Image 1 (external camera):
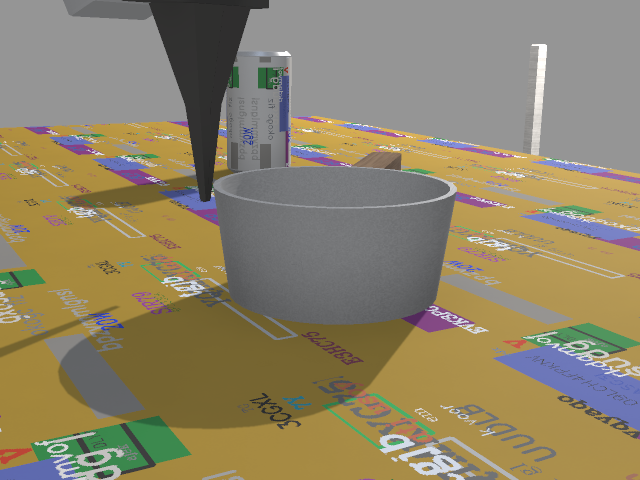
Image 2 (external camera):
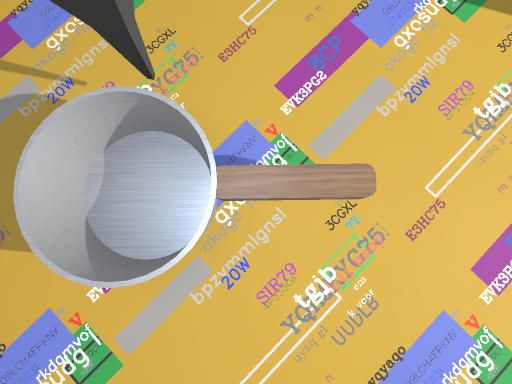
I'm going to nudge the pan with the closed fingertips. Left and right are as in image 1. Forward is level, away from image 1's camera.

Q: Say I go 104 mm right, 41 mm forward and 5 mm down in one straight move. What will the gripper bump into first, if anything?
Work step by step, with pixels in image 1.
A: Path of the gripper's tip: [205, 201] to [378, 198]
Height above the table: 43 mm to 38 mm
After 24 mm, a finger hits the pan at [243, 171].
Answer: The pan
